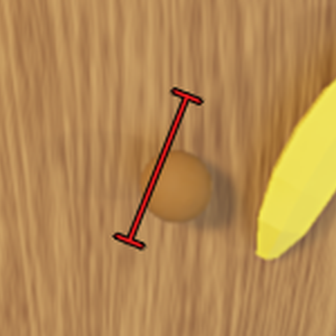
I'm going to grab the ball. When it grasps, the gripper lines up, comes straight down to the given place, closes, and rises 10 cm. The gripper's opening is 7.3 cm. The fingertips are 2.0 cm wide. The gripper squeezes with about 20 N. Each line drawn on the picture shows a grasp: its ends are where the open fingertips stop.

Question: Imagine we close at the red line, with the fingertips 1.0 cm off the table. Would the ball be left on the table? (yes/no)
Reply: no
